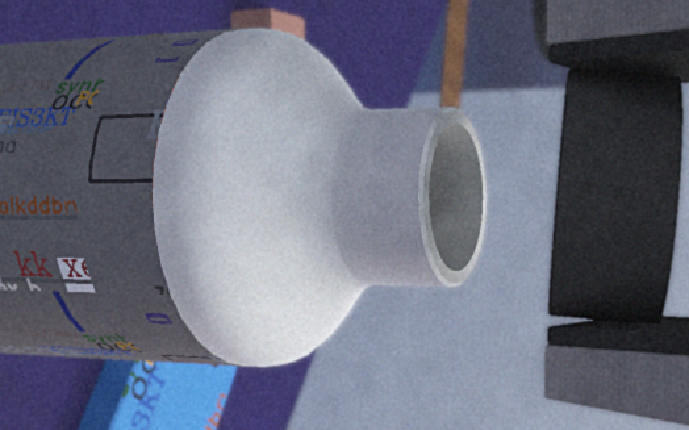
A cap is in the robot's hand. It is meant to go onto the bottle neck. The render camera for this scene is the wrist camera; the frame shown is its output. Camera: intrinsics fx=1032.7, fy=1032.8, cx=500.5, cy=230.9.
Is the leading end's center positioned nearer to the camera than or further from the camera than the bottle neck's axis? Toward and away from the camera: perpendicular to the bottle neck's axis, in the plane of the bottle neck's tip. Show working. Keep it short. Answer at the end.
Leading end at [557, 192], bottle neck at [457, 197]
Gap along the axis ≈ 15.2 mm
Pushed straight on, it lands at [439, 193]
Its miss has a component of 18.2 px nearer to the camera
Scale that way ≈ 2.94 px/mm
Offset = 18.2 / 2.94 = 6.2 mm
So: Nearer
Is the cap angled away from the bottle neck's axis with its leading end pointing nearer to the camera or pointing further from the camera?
Nearer
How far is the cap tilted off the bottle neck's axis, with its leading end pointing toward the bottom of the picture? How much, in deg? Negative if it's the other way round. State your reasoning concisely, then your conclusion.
Leading end at [557, 192]
10 mm back along its center line: [642, 199]
If it were straight, that would be at [641, 192]
The difference has a component of 7.3 px toward the bottom of the picture
At about 8.56 px/mm, that's 7.3 / 8.56 = 0.9 mm
Its rear end leans asin(0.9 / 10) = 5° that way, so its leading end points toward the top of the picture
So: -5
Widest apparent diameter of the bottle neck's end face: 173 px
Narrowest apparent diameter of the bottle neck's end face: 63 px
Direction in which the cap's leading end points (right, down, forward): [-0.99, -0.08, 0.07]
